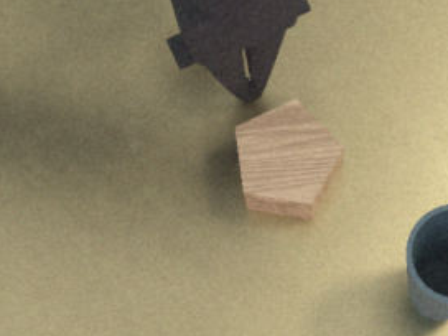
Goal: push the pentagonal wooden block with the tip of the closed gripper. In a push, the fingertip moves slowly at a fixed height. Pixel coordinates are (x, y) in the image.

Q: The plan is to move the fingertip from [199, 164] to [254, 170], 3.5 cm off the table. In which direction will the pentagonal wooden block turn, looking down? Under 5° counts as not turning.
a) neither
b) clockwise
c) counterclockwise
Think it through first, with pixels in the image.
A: In the image, it goes mostly right.
The center of mass is at [287, 162]. Projected to the push's height, it's at [286, 156].
The push's line passes below the center of mass.
Pushing right, below the center of mass, turns it counterclockwise.
Answer: c
